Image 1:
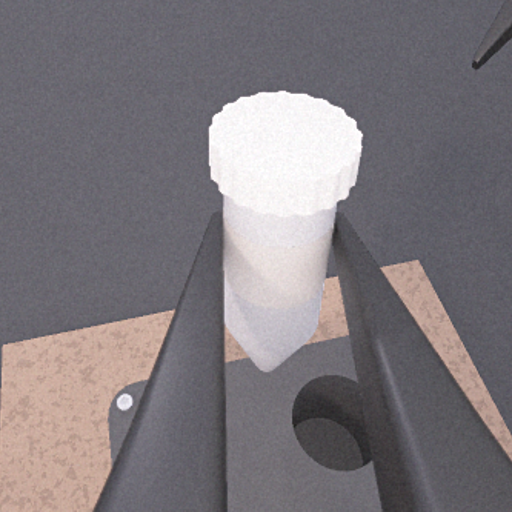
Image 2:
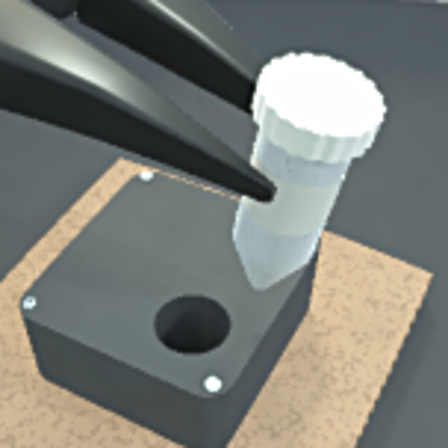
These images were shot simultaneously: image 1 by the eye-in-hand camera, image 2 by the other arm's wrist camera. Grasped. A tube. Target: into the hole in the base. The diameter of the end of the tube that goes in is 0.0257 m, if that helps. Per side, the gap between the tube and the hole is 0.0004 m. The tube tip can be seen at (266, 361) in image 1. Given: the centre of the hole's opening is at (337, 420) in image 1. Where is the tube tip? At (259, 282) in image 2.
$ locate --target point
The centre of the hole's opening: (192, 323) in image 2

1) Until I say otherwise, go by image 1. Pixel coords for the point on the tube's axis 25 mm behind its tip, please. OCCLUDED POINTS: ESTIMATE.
(270, 306)

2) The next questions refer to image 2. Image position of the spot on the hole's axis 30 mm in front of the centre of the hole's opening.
(191, 262)

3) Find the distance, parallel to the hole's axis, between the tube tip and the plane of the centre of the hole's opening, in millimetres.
12.6 mm

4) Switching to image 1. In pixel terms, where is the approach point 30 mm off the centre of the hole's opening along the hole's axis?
(353, 378)

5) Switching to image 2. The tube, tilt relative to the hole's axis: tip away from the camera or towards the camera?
away

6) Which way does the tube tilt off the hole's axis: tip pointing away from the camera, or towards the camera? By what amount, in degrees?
7° away

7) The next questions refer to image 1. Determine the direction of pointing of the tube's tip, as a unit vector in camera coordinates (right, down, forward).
[0.00, 0.82, 0.57]

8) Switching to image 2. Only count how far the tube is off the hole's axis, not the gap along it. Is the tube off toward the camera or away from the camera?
away from the camera

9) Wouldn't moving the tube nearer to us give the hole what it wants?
Yes

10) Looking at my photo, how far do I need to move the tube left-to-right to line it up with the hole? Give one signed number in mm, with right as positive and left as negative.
-22.1 mm

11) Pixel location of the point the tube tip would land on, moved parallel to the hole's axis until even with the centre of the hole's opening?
(257, 306)

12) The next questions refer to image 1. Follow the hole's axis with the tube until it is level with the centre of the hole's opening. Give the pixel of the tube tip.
(264, 379)

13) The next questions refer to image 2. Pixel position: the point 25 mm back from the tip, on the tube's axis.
(274, 235)
